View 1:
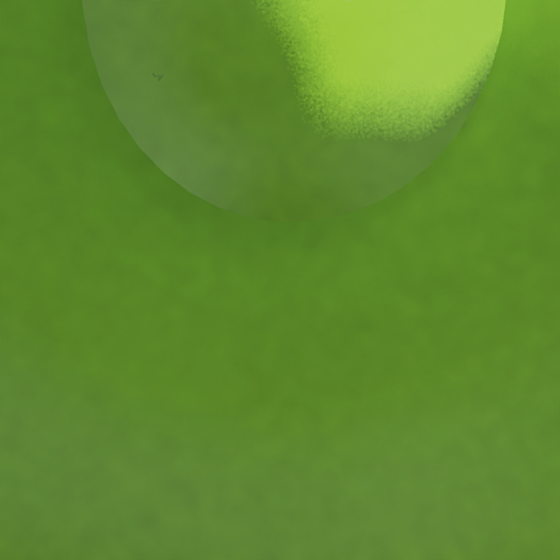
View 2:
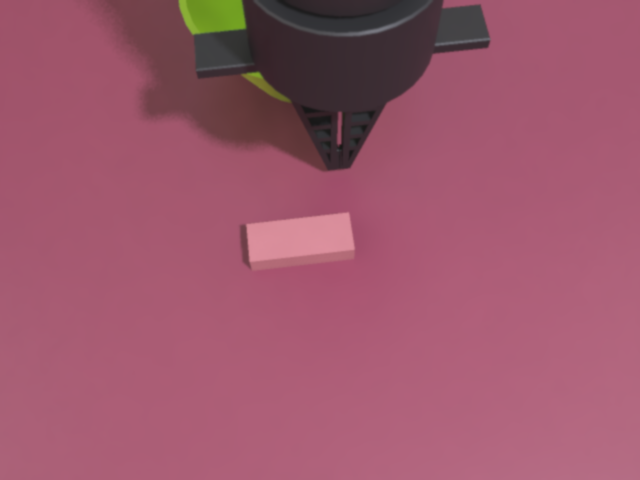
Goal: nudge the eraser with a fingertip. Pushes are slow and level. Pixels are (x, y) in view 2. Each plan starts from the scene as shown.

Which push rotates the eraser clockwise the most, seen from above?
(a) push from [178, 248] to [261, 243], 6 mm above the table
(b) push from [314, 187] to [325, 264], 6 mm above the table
(b)
